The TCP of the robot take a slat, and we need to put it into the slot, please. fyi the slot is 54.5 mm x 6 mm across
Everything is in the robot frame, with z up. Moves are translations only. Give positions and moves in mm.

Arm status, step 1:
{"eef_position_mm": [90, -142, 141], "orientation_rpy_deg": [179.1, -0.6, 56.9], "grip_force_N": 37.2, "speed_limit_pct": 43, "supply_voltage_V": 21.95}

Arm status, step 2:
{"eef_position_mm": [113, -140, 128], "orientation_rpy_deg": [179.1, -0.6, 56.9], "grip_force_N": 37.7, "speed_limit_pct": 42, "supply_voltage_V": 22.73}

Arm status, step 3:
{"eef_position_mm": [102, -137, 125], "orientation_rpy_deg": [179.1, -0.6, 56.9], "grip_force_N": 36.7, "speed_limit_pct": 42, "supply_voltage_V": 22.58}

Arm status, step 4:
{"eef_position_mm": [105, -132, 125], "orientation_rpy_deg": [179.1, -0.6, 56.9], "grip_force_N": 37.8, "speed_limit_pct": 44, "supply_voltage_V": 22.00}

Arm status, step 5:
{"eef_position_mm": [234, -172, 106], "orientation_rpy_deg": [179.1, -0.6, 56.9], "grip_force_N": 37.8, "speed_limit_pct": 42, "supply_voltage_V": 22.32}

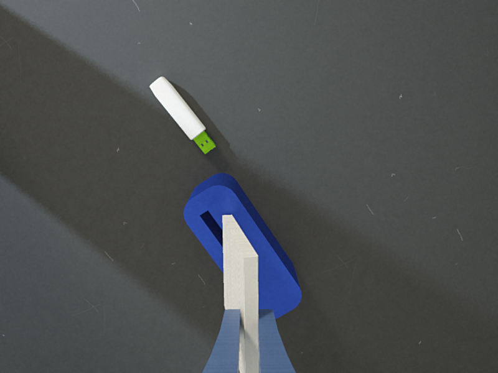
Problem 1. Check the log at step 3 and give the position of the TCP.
[102, -137, 125]

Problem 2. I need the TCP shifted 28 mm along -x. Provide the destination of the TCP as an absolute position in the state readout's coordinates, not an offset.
[206, -172, 106]
